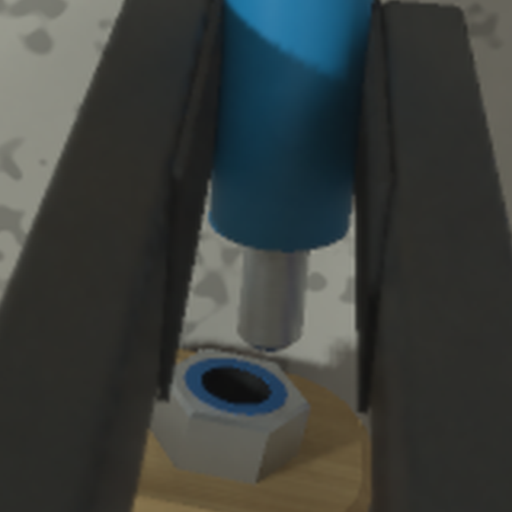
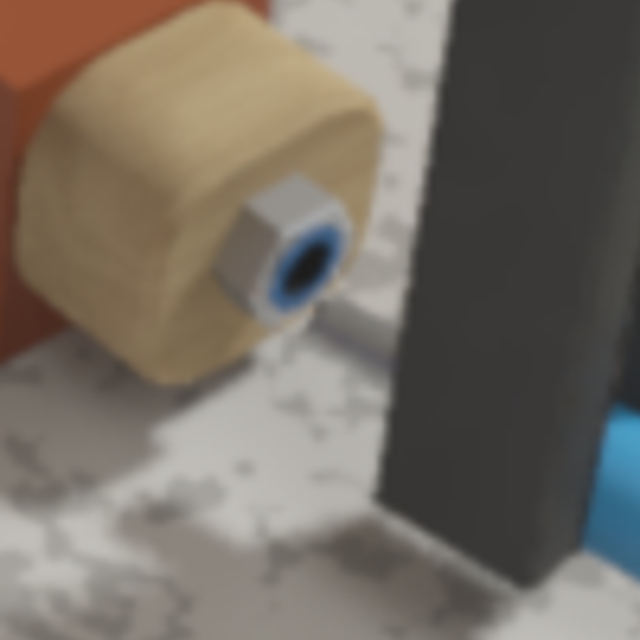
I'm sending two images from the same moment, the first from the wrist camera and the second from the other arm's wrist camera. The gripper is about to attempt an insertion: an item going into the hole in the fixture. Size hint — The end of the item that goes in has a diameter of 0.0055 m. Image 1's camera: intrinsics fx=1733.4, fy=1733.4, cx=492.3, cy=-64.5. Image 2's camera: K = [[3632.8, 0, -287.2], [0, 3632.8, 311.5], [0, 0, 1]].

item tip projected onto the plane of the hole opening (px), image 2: [288, 296]
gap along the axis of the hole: 4 mm
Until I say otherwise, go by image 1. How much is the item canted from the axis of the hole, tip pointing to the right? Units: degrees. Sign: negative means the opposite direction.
9
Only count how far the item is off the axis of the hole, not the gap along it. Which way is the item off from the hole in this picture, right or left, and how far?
Right, 2 mm
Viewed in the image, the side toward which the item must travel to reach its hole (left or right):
Left
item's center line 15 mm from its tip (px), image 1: [283, 176]
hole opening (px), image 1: [236, 386]
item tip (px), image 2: [318, 319]
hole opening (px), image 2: [306, 268]
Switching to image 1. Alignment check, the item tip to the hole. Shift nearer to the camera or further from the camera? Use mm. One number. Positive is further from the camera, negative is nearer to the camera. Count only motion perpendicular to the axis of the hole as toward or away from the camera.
-2
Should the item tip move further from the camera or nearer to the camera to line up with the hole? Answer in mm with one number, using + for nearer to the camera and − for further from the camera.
2
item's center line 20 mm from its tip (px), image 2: [516, 430]
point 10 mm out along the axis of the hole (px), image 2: [391, 331]
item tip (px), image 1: [269, 340]
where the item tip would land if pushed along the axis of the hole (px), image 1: [259, 377]
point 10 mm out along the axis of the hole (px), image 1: [263, 279]
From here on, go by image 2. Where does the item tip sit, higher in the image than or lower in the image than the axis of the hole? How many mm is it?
lower, 3 mm
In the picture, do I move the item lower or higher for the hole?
Move it higher in the picture.
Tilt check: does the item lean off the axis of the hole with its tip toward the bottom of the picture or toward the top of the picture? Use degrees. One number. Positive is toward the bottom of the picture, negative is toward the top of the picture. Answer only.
7
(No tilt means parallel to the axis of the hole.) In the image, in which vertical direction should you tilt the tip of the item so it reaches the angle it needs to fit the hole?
Up
